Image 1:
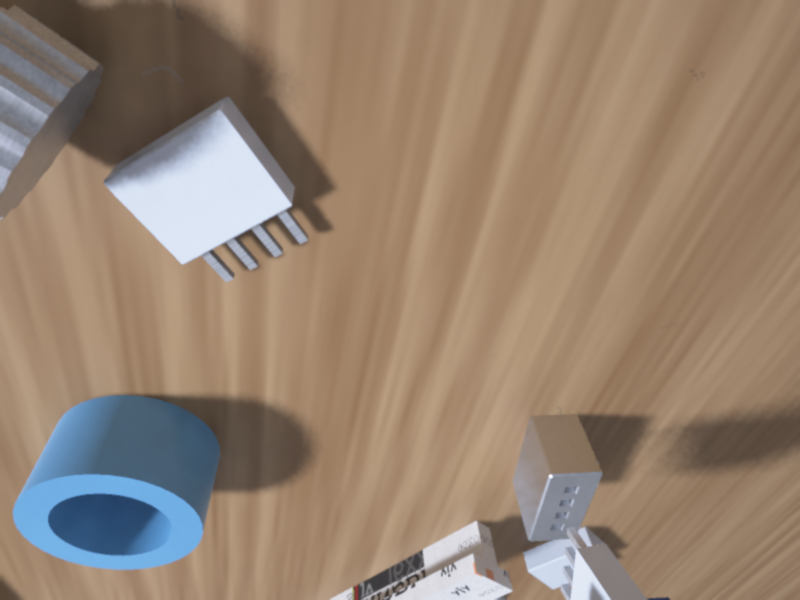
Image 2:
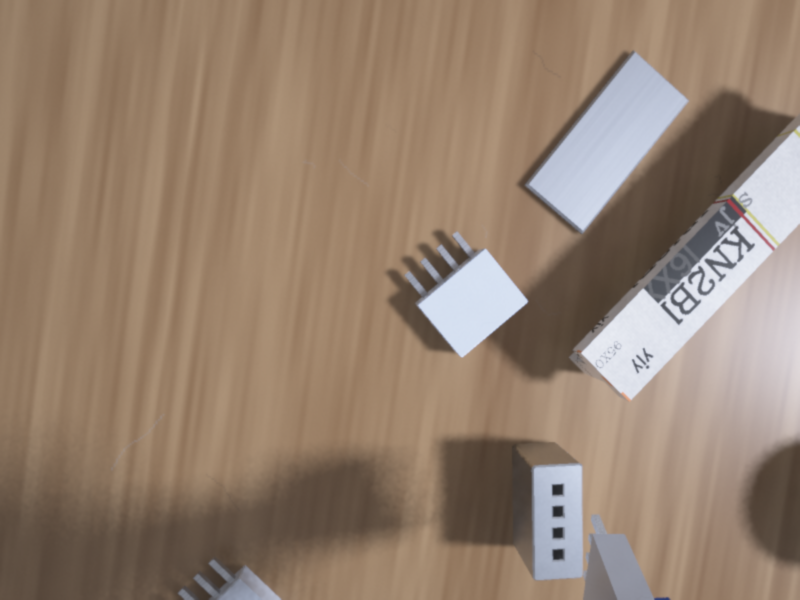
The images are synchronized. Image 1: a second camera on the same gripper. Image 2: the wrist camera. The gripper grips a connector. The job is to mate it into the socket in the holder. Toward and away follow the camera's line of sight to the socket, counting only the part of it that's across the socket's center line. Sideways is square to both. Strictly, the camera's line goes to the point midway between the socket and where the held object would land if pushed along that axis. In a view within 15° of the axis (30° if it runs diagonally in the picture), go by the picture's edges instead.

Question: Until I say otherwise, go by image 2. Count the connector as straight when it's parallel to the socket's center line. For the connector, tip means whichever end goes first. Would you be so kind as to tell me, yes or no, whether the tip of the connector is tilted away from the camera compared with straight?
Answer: No

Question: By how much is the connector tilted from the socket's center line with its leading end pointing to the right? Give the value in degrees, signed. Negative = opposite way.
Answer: 16.9

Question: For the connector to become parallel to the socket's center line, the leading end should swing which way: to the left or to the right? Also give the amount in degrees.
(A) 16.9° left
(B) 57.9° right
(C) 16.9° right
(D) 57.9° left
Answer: A
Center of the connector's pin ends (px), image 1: [567, 559]
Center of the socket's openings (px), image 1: [563, 510]
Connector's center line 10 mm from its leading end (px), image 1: [592, 598]
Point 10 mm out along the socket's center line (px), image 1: [578, 552]
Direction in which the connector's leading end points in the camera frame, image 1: [-0.20, -0.32, 0.92]
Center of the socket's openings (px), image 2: [558, 523]
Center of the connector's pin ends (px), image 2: [590, 545]
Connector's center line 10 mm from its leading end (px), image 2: [605, 586]
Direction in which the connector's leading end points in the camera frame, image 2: [0.04, -0.36, 0.93]
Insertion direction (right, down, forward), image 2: [-0.08, -0.05, 1.00]
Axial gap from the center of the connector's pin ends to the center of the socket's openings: 11 mm
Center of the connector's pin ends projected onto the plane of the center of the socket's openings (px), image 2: [570, 521]
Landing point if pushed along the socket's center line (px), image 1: [551, 510]

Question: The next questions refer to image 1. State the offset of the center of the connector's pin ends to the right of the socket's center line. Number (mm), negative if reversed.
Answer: -3

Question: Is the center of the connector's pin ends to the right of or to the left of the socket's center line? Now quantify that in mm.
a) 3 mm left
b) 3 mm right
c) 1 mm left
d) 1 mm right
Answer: a
